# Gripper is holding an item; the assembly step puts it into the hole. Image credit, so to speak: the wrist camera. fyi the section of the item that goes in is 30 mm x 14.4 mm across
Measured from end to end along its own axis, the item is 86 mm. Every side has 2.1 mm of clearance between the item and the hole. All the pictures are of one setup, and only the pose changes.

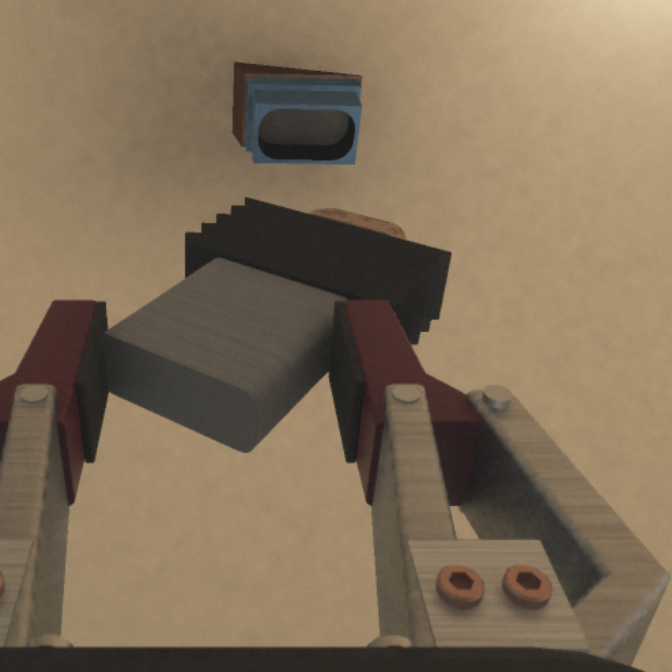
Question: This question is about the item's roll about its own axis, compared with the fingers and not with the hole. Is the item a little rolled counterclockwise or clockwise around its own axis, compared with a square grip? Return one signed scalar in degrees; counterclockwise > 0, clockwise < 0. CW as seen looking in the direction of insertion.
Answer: -1
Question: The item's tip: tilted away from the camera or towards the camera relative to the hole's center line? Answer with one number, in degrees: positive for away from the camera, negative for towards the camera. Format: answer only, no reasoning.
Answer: 15
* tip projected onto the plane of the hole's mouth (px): (329, 134)

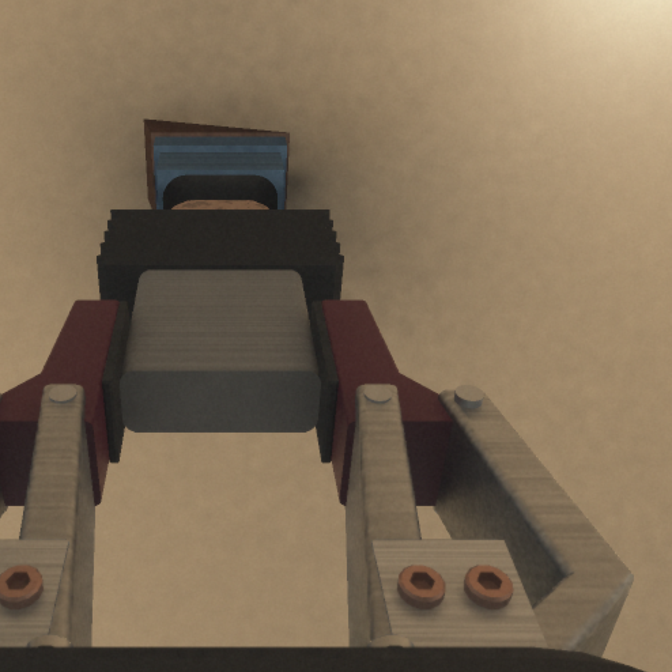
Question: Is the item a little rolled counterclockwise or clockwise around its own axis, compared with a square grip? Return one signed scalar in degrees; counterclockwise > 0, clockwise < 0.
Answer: 0
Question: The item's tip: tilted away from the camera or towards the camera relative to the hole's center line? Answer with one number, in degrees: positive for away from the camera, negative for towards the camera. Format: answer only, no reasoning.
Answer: 0
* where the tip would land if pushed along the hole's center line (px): (220, 204)

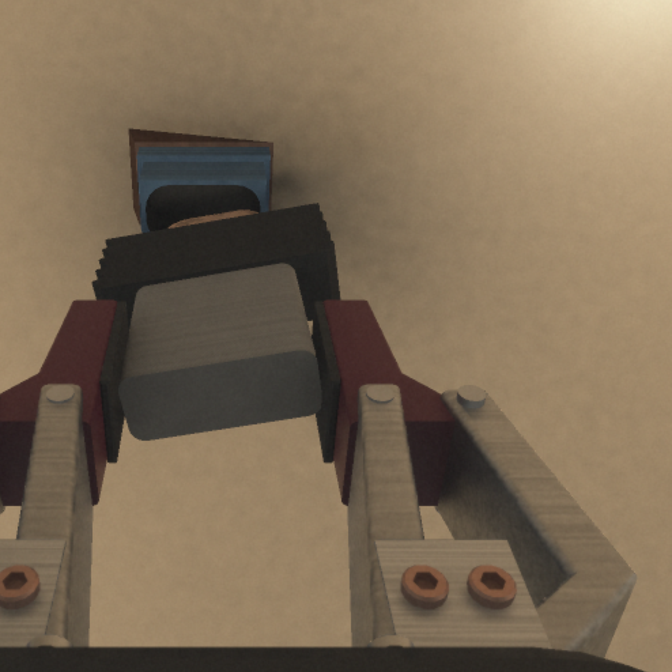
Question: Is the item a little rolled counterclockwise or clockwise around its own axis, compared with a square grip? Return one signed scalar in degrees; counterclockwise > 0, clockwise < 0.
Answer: 10
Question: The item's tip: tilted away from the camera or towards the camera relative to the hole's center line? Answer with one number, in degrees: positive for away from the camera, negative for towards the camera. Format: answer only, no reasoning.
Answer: 4
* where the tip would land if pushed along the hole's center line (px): (216, 220)

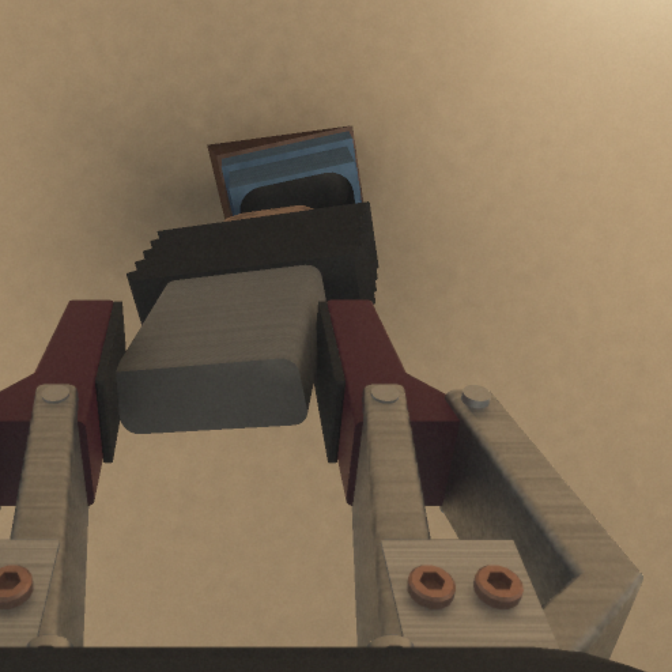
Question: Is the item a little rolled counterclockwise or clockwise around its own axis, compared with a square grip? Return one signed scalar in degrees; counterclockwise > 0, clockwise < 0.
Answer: 13
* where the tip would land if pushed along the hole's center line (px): (272, 213)
